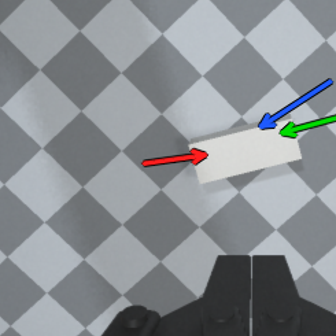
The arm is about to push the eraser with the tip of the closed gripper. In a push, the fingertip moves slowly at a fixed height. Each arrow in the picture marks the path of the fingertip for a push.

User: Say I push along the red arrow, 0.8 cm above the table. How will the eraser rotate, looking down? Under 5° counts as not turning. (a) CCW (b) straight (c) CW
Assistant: b
